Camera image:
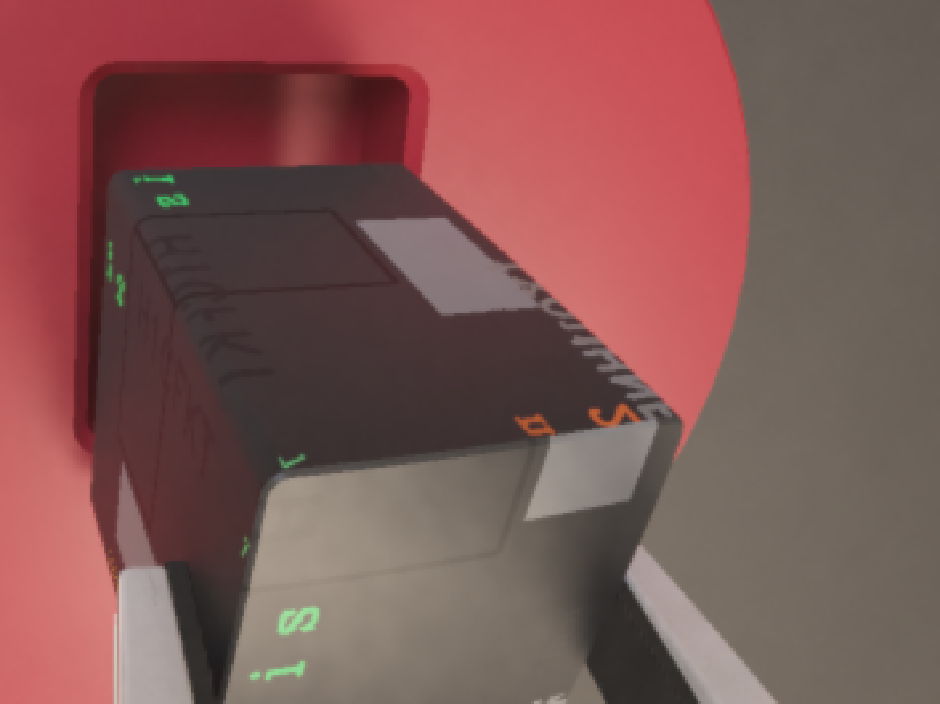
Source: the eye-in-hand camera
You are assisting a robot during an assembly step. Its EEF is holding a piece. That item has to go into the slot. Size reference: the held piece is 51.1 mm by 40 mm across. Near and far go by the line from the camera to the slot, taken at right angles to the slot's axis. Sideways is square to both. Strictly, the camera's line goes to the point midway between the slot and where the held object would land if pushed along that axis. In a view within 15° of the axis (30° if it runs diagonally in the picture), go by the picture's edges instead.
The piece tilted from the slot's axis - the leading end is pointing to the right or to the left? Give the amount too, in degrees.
4° left
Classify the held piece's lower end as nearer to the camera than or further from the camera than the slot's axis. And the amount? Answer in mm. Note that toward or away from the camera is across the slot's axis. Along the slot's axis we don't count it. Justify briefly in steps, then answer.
Leading end at (245, 344), slot at (248, 273)
Gap along the axis ≈ 3.1 mm
Pushed straight in, it lands at (240, 333)
Its miss has a component of 51.1 px further from the camera
Scale that way ≈ 6.51 px/mm
Offset = 51.1 / 6.51 = 7.8 mm
Answer: 7.8 mm further
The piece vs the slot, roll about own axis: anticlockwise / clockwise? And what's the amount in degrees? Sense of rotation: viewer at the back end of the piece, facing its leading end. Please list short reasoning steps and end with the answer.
Across its leading end, its midline runs from (101, 353) to (377, 335)
Matched to the slot, that would run from (101, 355) to (377, 333)
So it's rolled about 1° clockwise
Answer: 1° clockwise
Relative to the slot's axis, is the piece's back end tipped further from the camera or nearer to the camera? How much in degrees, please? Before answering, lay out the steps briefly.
Leading end at (245, 344)
50 mm back along its center line: (393, 608)
If it were straight, that would be at (351, 596)
The difference has a component of 30.3 px further from the camera
At about 7.0 px/mm, that's 30.3 / 7.0 = 4.3 mm
Its back end leans asin(4.3 / 50) = 5° that way, so its leading end points nearer to the camera
Answer: 5° further
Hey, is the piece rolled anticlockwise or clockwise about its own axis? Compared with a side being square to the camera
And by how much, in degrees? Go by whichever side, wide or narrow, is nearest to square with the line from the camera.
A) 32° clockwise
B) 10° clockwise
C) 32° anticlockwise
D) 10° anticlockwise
A
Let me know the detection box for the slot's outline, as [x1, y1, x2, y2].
[87, 77, 417, 445]
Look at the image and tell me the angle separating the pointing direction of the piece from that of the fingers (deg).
5
